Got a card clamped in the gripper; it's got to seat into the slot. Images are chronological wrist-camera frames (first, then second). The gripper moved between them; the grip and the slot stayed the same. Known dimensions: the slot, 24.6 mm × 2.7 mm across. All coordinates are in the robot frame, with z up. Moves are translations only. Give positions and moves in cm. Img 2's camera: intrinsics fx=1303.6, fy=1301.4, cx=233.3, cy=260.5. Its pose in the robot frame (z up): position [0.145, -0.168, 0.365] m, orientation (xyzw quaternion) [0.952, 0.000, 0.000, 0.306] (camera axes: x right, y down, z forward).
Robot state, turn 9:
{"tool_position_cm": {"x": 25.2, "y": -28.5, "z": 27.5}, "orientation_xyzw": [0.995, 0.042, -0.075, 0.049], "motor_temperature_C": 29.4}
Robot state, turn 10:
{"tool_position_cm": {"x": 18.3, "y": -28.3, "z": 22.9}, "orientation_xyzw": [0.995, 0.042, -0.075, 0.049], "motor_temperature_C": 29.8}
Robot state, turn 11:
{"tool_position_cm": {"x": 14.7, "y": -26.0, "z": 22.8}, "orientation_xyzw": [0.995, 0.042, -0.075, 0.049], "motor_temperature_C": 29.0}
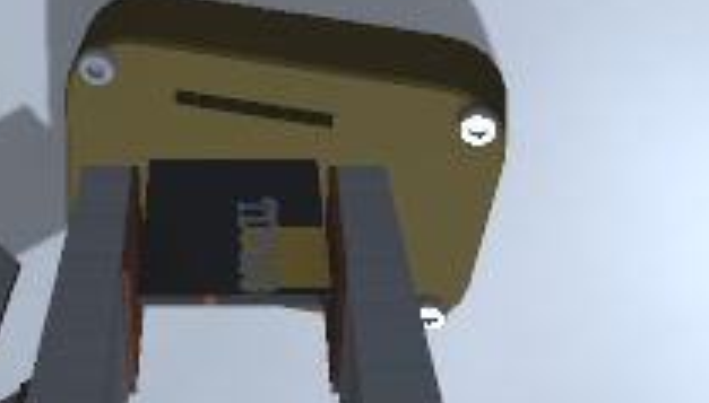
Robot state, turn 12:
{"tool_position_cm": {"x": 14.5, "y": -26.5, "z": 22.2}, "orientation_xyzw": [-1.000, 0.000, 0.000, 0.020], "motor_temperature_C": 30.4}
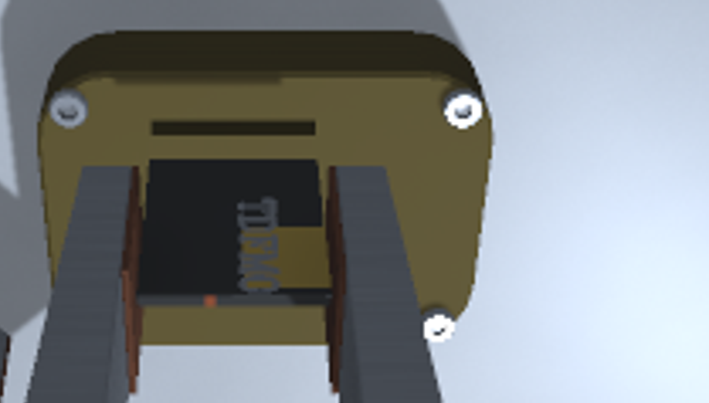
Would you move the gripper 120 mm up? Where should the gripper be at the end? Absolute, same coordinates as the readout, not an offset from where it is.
{"x": 14.5, "y": -26.5, "z": 34.2}
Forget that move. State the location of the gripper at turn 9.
{"x": 25.2, "y": -28.5, "z": 27.5}
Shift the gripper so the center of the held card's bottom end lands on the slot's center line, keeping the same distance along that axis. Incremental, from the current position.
{"x": 0.0, "y": 0.0, "z": 0.0}
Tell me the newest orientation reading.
[-1.000, 0.000, 0.000, 0.020]
